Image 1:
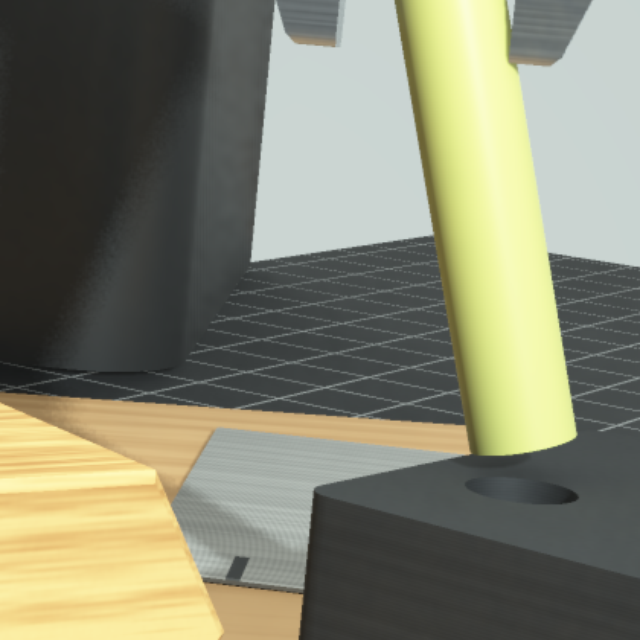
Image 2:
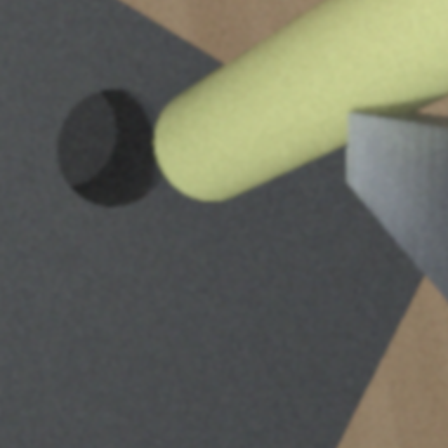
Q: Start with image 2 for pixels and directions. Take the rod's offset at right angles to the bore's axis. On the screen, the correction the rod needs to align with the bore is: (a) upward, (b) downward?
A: (b) downward
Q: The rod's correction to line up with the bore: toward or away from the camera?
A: Toward
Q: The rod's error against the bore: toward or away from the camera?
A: Away
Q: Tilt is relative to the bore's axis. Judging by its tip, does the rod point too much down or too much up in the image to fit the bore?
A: down
